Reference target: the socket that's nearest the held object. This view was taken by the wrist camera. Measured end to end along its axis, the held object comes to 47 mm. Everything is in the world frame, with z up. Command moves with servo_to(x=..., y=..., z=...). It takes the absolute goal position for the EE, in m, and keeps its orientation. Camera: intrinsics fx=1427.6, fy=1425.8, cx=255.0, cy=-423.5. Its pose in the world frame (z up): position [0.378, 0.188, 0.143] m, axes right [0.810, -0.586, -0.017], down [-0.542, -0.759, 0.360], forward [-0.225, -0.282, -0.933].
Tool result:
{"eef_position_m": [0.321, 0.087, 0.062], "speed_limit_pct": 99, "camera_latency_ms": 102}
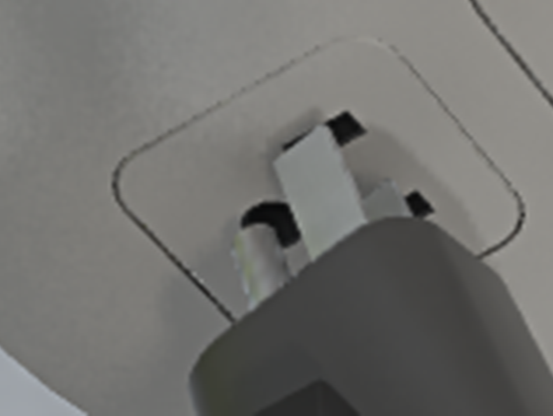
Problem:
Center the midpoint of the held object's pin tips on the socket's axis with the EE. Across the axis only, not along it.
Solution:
servo_to(x=0.321, y=0.083, z=0.062)
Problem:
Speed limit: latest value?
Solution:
99%
